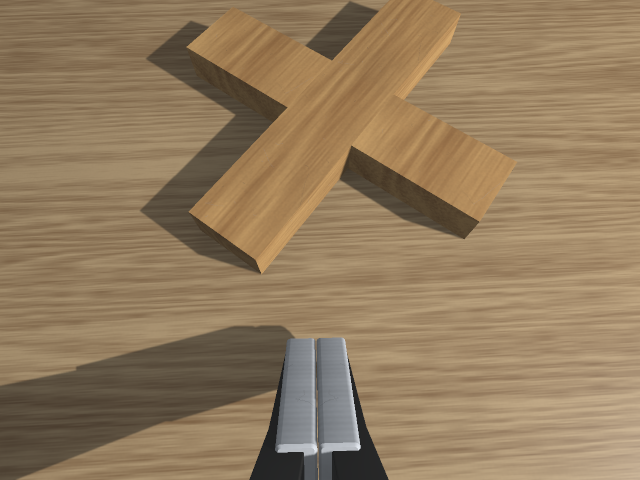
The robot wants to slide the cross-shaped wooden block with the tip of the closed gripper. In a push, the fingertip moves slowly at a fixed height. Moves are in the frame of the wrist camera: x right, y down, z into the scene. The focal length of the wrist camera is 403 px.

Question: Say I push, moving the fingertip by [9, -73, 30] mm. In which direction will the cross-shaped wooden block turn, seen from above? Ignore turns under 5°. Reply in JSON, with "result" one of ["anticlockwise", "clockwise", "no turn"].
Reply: {"result": "no turn"}

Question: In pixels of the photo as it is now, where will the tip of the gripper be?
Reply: [344, 119]

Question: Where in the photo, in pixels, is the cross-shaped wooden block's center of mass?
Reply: [340, 114]
